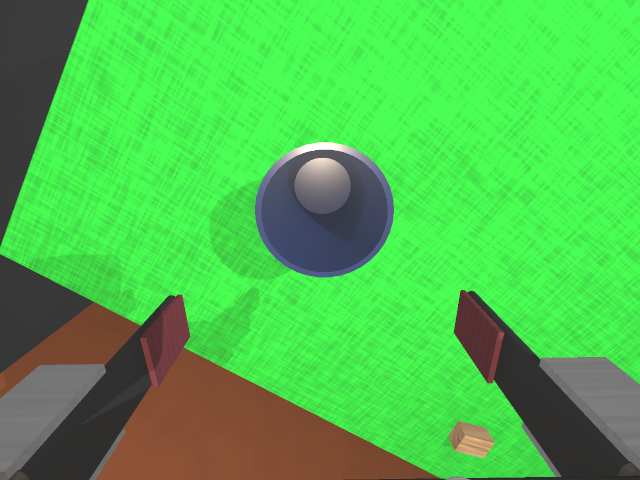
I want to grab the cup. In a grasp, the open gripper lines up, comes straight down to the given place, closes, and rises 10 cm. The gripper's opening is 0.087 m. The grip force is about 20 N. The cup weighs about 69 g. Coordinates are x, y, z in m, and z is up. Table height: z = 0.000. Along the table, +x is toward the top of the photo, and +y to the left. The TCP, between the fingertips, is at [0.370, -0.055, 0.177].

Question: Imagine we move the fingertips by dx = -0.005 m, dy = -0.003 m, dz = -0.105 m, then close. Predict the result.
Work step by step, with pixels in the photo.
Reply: Open fingertips: [258, 229] and [391, 227]
Their height above the table: 0.072 m
Way in: clear.
The fingers overlap it by 0.024 m from their tips.
Width at the pads: 0.074 m
Once gripped, the pads press on it about 10° from head-on.
Weight: about 69 g
Center of mass: [323, 196], 0.016 m horizontally from the middle of where it's gripped
The pads can hold that.
Answer: It's held firmly, and lifts cleanly.
